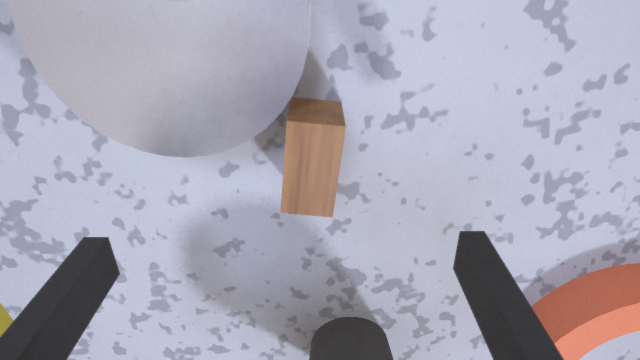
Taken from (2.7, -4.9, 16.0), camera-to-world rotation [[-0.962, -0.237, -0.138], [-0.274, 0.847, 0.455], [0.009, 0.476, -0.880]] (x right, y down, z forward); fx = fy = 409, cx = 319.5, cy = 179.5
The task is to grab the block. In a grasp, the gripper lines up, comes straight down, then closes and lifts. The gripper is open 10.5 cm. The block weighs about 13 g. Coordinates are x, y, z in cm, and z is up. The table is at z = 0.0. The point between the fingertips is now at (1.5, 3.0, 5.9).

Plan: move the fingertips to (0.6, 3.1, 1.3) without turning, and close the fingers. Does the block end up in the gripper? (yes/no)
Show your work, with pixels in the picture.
Open fingertips: (184, 189) and (438, 185)
Their height above the table: 1.3 cm
Way in: clear.
The fingers overlap it by 1.5 cm from their tips.
Width at the pads: 2.1 cm
Once gripped, the pads press on it head-on.
Weight: about 13 g
Center of mass: (311, 156), 1.5 cm horizontally from the middle of where it's gripped
The pads can hold that.
Answer: yes

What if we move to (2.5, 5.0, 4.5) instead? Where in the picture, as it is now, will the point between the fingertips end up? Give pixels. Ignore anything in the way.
(246, 263)

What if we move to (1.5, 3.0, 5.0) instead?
(287, 233)

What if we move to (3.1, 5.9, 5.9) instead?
(219, 307)

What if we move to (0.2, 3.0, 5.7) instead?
(326, 254)

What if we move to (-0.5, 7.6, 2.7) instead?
(308, 294)

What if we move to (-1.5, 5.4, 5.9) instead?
(352, 322)
